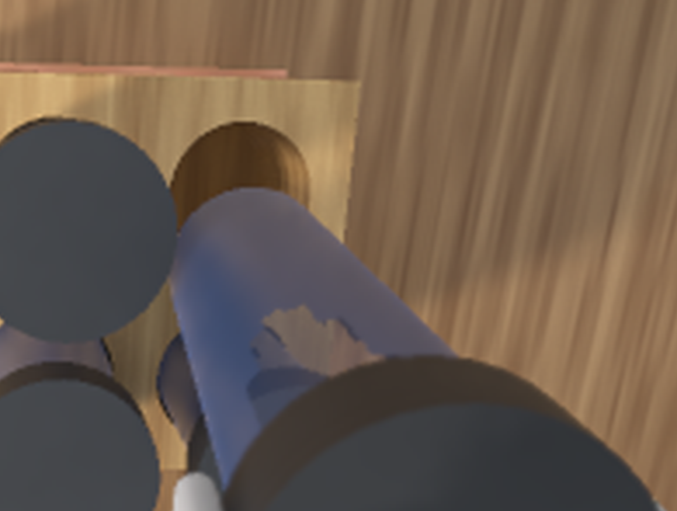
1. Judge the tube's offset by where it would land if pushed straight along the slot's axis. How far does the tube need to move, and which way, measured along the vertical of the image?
7.1 mm toward the top
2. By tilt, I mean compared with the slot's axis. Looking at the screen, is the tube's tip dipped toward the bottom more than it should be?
No
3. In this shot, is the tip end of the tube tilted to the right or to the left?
It's tilted to the right.
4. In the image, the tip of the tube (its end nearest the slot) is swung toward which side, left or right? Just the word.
right
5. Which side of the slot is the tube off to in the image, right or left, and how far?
Left, 6.0 mm
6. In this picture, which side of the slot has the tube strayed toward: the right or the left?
It has strayed toward the left.
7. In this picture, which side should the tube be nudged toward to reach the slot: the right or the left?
It should be nudged toward the right.
